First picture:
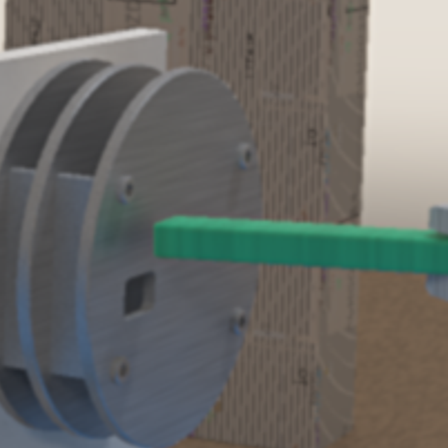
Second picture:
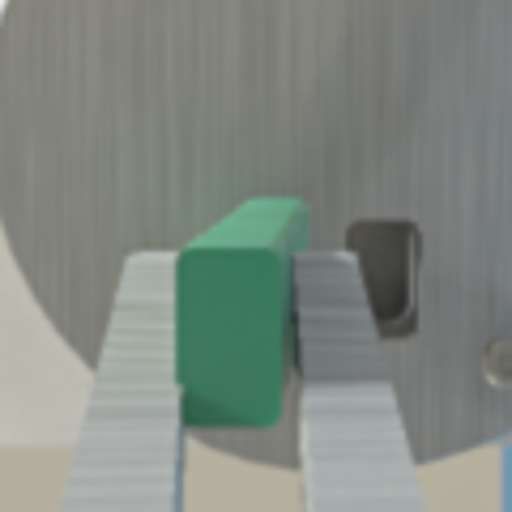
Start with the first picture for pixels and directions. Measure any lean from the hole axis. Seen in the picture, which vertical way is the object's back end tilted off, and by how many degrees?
Up, 4°
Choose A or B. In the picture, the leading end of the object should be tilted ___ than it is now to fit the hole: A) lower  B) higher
B
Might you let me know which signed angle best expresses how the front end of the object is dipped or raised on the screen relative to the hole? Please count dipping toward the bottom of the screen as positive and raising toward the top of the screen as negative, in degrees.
+4°
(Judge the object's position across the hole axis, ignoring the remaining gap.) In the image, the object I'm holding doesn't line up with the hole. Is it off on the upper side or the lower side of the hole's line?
upper
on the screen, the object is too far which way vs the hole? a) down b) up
b
